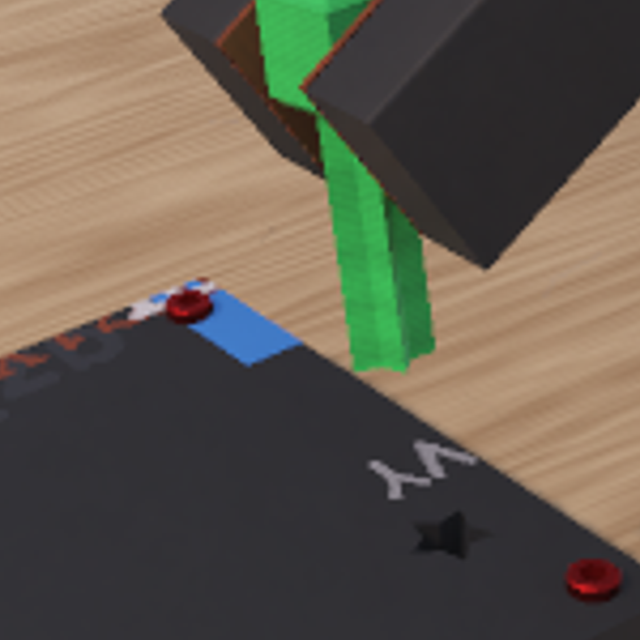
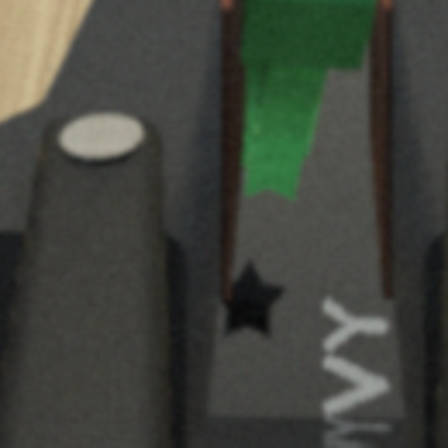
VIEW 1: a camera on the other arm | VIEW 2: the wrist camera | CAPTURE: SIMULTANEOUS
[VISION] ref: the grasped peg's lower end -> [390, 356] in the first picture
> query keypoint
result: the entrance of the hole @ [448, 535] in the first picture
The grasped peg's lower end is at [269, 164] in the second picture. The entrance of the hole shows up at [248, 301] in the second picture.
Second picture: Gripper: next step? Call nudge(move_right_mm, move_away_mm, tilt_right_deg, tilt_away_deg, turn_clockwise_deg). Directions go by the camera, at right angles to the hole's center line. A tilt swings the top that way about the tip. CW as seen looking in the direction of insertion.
nudge(-2.7, -3.6, -7, 0, 1)
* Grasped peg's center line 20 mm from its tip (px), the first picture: [361, 147]
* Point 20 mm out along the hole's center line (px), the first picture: [440, 347]
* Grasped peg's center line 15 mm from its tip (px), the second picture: [287, 78]
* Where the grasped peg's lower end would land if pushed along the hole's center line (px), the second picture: [272, 262]
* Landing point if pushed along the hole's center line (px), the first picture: [399, 540]

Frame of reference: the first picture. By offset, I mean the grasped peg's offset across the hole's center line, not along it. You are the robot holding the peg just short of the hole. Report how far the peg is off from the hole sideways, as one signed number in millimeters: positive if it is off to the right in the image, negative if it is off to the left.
-4.5 mm

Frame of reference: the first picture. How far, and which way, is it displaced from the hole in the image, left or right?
4.5 mm left

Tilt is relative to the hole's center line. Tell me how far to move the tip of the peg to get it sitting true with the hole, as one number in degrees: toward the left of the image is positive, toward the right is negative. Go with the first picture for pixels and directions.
4°

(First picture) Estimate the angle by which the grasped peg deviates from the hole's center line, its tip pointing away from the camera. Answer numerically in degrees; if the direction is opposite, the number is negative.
-6
